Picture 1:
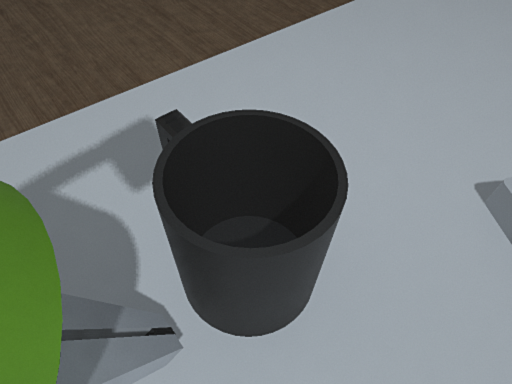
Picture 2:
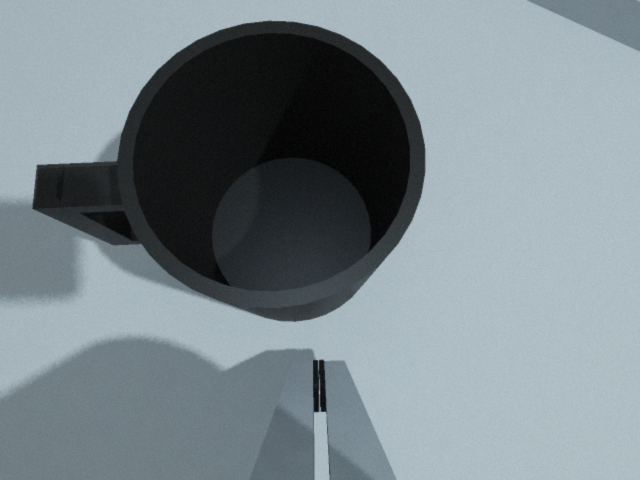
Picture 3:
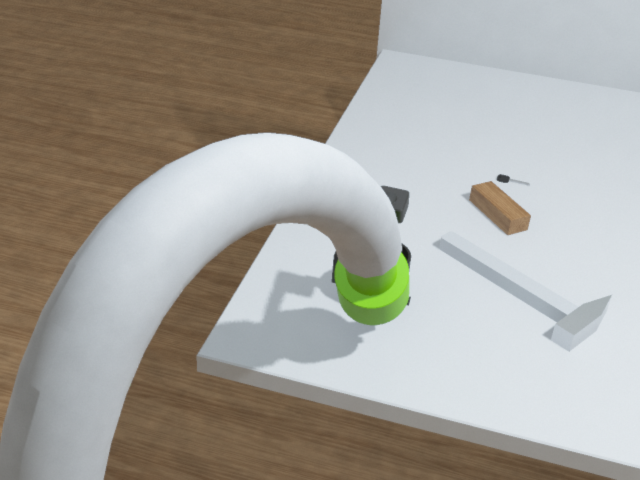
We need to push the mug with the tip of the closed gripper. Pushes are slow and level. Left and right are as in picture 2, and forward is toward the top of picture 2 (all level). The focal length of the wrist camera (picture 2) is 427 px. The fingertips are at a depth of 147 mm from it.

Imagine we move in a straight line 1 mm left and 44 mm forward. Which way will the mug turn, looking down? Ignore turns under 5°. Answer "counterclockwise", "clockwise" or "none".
counterclockwise
